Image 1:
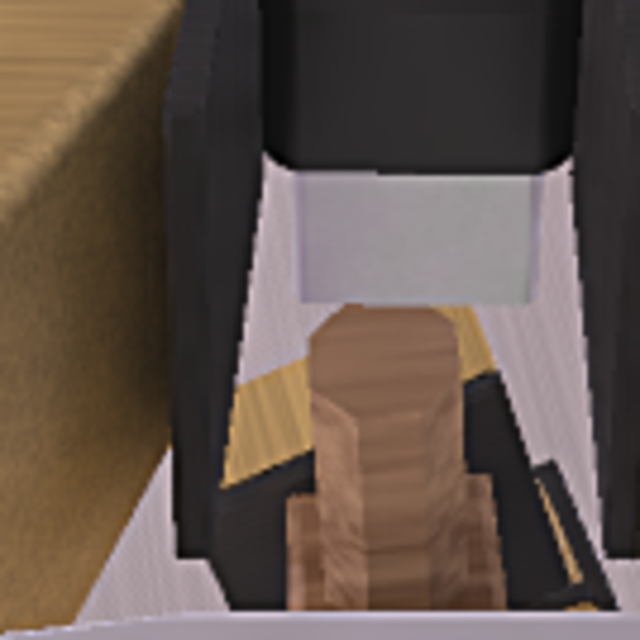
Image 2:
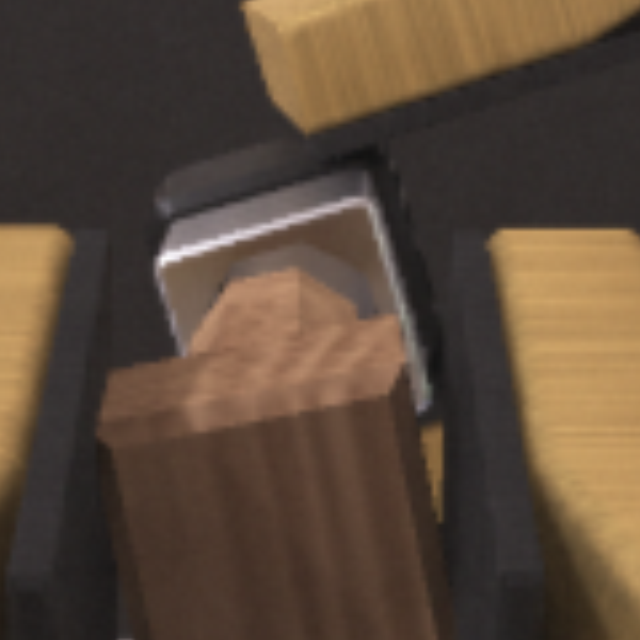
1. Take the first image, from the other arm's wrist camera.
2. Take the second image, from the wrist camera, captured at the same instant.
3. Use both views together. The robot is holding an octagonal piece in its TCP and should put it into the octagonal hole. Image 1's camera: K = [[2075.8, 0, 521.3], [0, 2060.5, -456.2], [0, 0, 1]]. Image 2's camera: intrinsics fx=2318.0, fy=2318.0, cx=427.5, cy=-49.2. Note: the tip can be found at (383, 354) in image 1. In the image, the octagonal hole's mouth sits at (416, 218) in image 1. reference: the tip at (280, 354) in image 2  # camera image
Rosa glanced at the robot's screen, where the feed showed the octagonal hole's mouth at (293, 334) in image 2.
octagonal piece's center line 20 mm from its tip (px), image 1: (395, 564)
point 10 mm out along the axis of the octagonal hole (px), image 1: (414, 335)
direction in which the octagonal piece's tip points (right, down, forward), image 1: [-0.01, -0.89, -0.46]
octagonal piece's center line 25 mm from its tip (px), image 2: (278, 515)
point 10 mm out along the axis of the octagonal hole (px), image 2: (290, 377)
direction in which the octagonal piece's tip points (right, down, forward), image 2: [-0.06, -0.13, 0.99]
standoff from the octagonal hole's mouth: 11.7 mm
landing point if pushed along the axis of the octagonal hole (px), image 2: (283, 306)
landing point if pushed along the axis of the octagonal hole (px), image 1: (385, 217)

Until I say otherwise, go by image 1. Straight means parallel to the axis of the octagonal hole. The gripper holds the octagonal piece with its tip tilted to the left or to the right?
The tip is tilted to the left.

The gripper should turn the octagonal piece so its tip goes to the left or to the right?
So the tip goes to the right.

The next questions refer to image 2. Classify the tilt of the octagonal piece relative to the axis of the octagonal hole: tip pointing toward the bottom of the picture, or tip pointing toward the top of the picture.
up
